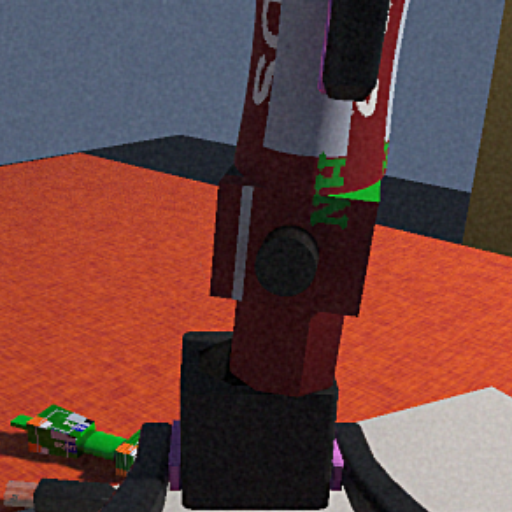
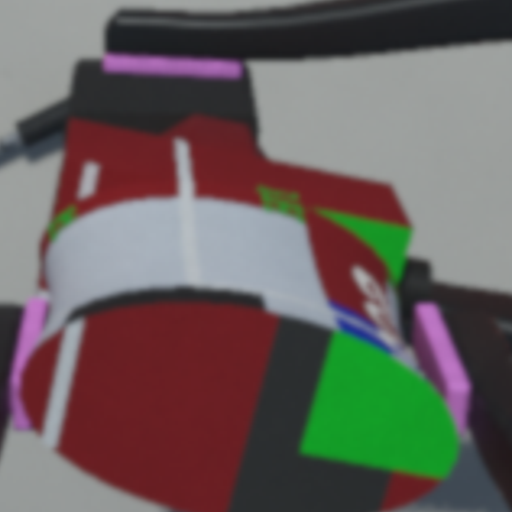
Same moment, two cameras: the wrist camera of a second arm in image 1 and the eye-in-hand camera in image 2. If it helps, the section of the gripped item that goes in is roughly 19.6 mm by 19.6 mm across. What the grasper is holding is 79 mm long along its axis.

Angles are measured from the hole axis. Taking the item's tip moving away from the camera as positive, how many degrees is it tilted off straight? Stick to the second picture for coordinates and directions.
4°

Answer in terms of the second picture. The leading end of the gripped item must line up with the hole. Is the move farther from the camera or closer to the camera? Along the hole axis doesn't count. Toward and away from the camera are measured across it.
Farther

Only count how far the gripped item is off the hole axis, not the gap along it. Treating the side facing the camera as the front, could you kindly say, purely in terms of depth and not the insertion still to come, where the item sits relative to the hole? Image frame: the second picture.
In front of it
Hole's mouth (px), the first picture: (255, 360)
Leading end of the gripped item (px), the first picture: (282, 371)
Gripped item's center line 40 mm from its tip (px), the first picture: (311, 159)
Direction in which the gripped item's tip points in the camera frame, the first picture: [-0.07, 0.86, 0.50]
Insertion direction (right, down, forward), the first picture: [0.00, 0.87, 0.49]
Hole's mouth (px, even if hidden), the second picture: (160, 203)
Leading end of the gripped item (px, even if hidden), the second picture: (206, 177)
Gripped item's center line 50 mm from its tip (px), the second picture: (225, 309)
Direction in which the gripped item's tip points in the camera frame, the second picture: [-0.02, -0.38, 0.93]
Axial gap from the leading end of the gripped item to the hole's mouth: 1 mm
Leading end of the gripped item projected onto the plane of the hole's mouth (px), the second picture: (205, 175)
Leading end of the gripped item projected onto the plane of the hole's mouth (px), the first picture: (282, 375)
